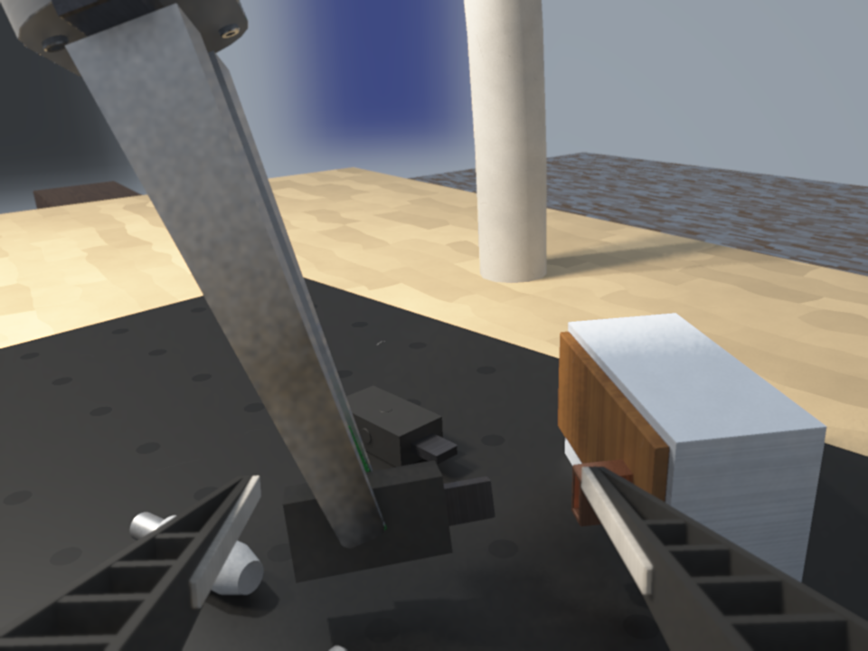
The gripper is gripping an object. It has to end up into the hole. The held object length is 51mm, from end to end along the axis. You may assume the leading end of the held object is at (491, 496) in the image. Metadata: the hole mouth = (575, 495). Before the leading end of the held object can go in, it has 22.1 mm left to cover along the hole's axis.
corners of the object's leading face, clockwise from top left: (487, 477), (490, 481), (495, 516), (492, 511)
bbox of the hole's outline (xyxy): [572, 473, 578, 517]
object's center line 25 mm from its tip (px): (395, 514)
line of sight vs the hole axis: 74°
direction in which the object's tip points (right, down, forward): [0.98, -0.15, 0.13]
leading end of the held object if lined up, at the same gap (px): (492, 505)
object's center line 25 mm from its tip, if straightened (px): (394, 507)
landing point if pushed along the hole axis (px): (575, 487)
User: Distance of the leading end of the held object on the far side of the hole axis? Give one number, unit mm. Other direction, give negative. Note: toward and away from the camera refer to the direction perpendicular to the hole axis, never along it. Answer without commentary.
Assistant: -0.5
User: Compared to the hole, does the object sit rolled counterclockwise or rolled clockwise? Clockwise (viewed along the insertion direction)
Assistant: counterclockwise
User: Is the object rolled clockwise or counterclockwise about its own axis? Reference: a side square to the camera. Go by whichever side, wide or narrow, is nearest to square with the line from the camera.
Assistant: clockwise
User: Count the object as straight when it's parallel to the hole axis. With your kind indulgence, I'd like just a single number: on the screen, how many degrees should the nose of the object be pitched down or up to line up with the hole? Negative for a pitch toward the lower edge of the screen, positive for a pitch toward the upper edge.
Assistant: -4°
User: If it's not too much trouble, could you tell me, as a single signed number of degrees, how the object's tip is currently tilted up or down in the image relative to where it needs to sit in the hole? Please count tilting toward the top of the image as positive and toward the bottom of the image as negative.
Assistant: +4°
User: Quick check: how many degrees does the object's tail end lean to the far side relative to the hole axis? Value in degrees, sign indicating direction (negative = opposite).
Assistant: 0
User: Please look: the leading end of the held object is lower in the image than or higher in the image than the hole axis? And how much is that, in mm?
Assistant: 2.1 mm higher
